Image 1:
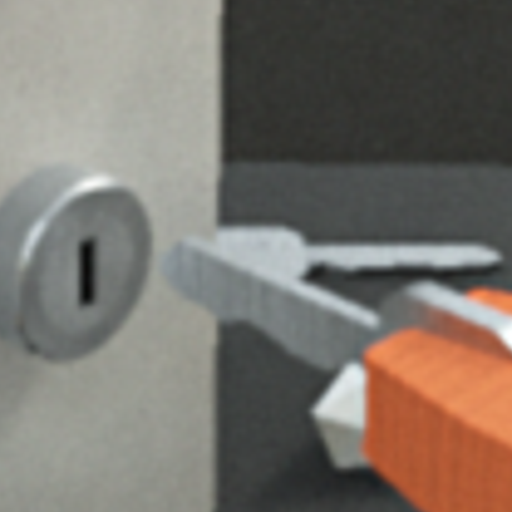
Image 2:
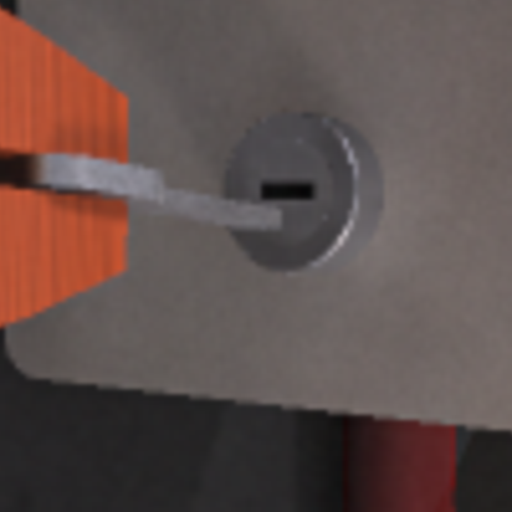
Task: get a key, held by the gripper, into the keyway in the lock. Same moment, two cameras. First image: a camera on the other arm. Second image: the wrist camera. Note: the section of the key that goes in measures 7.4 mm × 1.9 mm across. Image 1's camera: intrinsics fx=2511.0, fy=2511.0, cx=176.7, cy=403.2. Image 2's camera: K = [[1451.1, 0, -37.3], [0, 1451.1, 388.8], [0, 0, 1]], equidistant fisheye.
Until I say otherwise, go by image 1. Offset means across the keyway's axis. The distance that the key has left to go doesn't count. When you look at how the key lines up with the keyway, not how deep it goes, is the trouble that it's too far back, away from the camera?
Yes
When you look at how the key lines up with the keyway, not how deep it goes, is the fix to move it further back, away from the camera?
No
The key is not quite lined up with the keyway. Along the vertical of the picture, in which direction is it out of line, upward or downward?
Upward
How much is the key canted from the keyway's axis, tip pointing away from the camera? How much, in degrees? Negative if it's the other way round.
1
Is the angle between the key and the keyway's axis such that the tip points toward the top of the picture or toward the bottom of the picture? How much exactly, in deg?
up, 1°
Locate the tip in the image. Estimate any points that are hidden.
(167, 260)
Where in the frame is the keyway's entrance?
(87, 272)
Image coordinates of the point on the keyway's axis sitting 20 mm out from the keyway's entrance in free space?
(224, 334)
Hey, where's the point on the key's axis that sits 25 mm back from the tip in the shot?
(343, 340)
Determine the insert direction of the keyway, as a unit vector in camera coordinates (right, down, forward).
[-0.72, -0.34, 0.60]
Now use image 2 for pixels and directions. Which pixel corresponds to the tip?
(269, 221)
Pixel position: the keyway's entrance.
(287, 190)
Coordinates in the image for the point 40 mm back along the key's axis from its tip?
(48, 182)
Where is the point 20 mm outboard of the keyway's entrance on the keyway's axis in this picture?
(193, 175)
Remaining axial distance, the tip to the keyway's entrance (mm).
8 mm
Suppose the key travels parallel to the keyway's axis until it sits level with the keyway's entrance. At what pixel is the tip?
(303, 225)
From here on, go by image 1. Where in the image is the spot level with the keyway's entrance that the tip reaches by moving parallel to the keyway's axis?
(115, 238)
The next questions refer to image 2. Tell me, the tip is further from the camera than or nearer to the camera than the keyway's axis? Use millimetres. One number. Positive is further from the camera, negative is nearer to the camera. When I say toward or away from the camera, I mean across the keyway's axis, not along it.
-3
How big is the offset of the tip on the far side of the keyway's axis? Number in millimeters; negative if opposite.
-3
